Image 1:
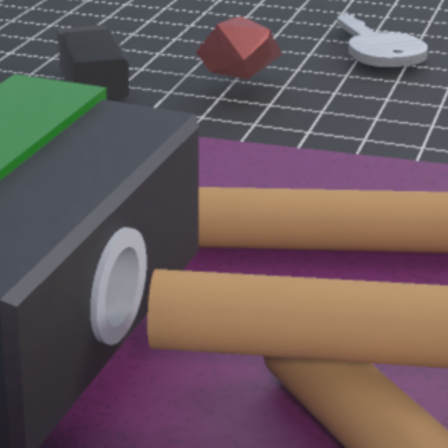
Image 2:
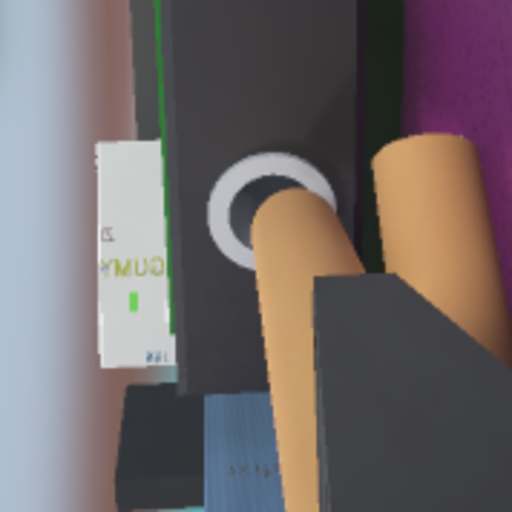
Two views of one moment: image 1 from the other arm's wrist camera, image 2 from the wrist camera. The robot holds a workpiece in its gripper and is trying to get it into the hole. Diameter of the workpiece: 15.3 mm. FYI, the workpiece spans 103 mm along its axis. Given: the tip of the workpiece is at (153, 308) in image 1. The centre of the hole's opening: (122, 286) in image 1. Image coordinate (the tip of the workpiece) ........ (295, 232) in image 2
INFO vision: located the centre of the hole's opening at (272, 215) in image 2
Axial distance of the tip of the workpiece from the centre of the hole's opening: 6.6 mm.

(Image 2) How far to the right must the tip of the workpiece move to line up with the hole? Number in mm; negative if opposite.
-3.5
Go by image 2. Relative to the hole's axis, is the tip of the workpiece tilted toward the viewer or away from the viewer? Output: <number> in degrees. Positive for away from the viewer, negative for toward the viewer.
15.0
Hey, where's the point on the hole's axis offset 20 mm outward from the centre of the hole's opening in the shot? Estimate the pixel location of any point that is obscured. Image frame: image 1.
(218, 307)
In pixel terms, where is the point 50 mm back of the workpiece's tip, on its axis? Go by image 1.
(416, 325)
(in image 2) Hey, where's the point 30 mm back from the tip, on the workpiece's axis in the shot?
(312, 285)
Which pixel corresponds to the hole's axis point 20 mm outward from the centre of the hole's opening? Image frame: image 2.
(281, 275)
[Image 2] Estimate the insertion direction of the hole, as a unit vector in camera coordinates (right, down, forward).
[-0.05, -0.28, 0.96]
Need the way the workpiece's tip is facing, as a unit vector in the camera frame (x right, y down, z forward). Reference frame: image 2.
[-0.04, -0.03, 1.00]
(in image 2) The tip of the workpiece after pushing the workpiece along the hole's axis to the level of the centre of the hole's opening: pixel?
(292, 214)
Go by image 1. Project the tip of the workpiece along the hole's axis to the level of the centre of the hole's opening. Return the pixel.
(123, 302)
